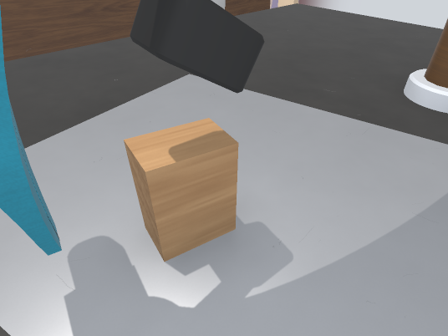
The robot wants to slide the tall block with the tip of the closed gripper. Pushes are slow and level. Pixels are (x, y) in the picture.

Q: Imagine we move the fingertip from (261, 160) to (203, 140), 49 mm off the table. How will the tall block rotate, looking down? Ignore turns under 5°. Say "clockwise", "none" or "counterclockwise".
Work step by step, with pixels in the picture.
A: In the picture, it goes mostly left.
The center of mass is at (186, 190). Projected to the push's height, it's at (184, 165).
The push's line passes above the center of mass.
Pushing left, above the center of mass, turns it counterclockwise.
Answer: counterclockwise
